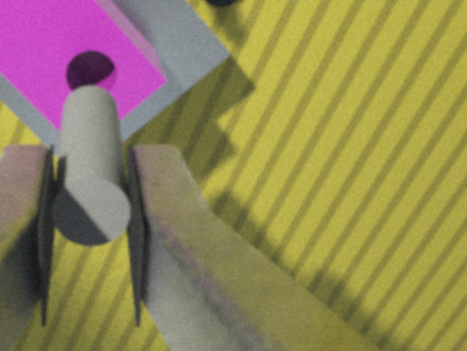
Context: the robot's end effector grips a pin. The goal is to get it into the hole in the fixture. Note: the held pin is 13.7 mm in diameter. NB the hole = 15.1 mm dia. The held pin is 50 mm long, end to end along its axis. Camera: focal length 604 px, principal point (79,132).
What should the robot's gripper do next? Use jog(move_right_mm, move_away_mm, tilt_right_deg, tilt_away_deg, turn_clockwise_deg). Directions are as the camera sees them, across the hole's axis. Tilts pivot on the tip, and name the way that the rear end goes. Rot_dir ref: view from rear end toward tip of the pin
jog(0.2, -0.4, 0, 0, 0)
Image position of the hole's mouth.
(91,75)
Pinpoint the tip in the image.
(90,111)
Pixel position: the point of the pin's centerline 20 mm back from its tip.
(90,144)
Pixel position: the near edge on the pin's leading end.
(90,85)
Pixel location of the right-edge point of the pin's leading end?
(117,111)
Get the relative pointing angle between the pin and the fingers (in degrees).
0
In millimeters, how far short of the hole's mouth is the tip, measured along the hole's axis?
29 mm
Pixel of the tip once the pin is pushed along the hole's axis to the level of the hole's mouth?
(90,76)
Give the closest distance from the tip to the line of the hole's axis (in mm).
0
